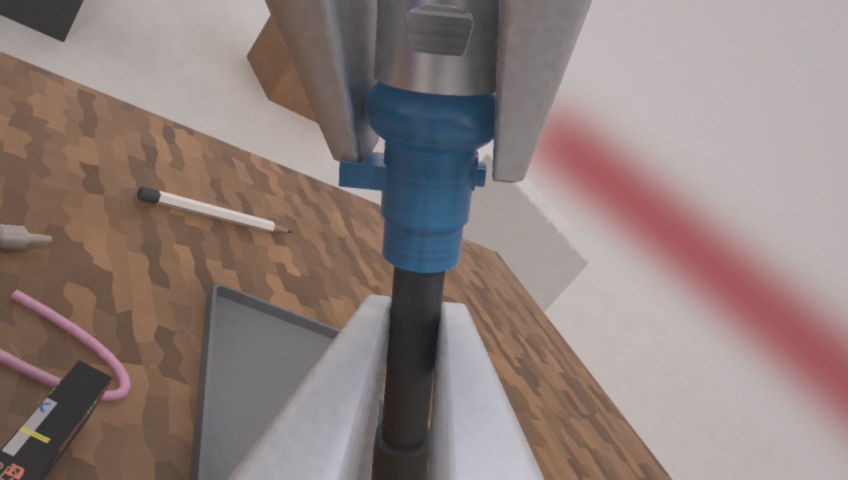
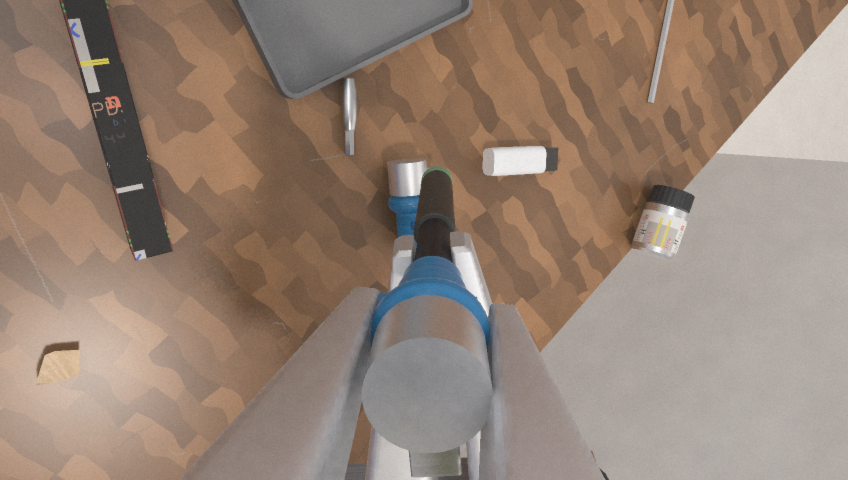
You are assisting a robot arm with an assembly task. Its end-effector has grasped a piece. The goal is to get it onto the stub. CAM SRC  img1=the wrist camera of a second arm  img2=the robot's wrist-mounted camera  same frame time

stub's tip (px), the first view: [419, 265]
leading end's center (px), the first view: [420, 255]
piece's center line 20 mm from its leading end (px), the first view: [429, 160]
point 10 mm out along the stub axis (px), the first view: [424, 220]
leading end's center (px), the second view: [432, 284]
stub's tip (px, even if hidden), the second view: [432, 281]
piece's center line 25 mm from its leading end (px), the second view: [430, 327]
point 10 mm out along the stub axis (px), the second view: [431, 296]
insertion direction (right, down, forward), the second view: [0.03, -0.29, 0.96]
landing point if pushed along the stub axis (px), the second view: [432, 281]
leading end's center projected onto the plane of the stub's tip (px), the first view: [419, 265]
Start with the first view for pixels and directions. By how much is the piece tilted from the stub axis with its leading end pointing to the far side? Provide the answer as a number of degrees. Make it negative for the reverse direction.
0
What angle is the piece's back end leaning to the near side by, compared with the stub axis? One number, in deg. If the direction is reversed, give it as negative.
0
